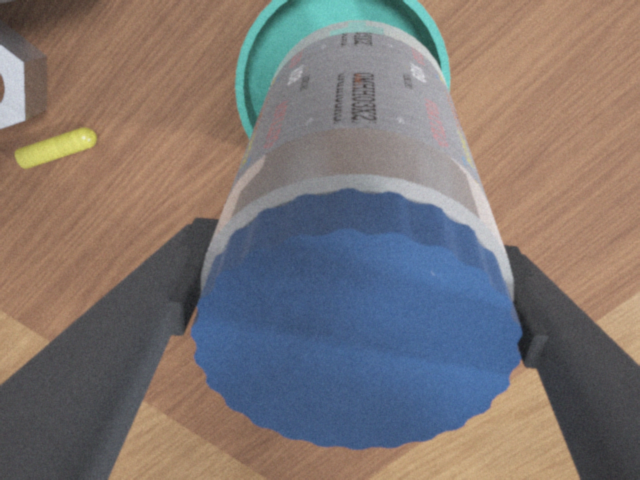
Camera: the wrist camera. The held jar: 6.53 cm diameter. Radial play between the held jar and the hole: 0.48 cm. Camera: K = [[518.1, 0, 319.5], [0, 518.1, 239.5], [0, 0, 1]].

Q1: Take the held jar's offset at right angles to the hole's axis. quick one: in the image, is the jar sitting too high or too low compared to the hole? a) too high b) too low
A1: b

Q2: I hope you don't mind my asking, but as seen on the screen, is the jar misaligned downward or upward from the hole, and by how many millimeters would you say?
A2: Downward, 5.6 mm

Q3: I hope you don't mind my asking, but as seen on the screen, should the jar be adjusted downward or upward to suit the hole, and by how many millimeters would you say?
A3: Upward, 5.6 mm

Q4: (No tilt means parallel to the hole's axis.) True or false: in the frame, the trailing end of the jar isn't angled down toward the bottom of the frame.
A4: False

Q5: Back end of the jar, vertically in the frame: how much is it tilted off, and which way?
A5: 11°, down

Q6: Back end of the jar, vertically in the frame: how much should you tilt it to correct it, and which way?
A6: 11°, up

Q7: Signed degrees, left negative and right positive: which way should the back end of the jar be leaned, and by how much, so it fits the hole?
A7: +6°

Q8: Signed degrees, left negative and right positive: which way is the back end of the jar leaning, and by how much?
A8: -6°

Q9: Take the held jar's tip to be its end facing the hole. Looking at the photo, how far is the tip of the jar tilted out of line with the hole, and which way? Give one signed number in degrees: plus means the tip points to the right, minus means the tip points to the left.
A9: 6°

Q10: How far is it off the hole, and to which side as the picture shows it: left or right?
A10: 4.5 mm to the right

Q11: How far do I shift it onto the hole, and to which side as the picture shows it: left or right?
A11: 4.5 mm to the left
